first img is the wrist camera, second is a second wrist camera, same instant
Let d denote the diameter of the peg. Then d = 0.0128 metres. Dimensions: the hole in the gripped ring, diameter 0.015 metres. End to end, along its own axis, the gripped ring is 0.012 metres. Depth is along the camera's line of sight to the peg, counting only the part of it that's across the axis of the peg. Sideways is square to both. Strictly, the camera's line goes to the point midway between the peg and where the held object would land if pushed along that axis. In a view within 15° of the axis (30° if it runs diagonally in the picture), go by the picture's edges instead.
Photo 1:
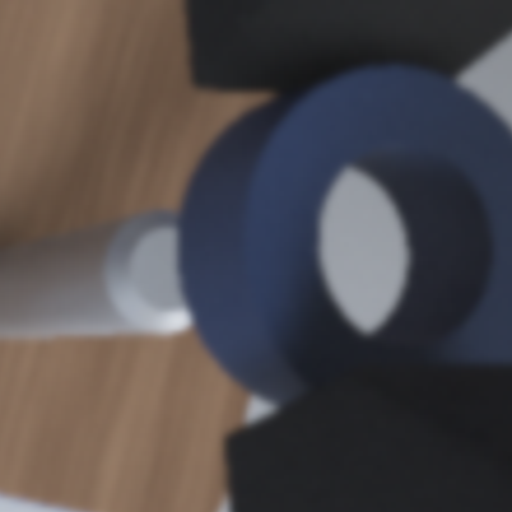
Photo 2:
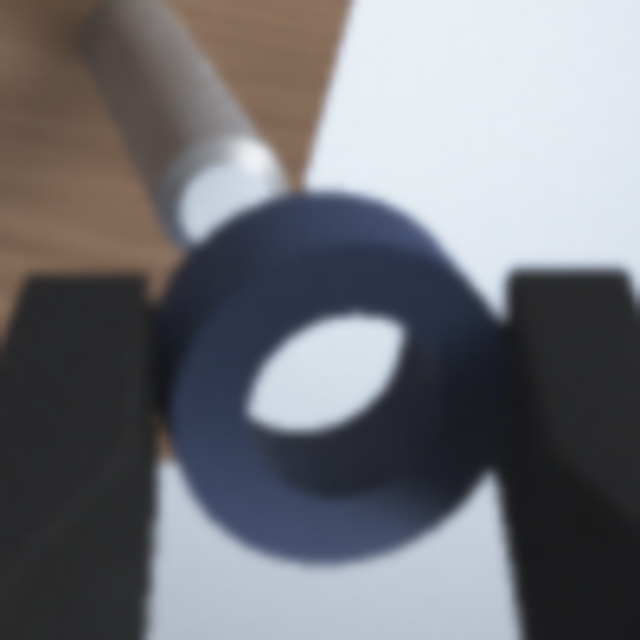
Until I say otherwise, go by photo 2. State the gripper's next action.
It's lined up and straight, so push it straight on.
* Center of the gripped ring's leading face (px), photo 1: (327, 253)
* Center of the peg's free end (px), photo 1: (170, 269)
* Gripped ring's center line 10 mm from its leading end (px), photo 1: (393, 246)
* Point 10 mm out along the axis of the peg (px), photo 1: (210, 264)
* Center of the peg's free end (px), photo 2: (226, 208)
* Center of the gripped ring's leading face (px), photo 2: (309, 345)
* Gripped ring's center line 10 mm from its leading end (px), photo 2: (340, 397)
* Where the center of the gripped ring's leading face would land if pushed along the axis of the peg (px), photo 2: (228, 205)
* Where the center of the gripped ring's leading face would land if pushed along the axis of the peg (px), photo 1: (172, 271)
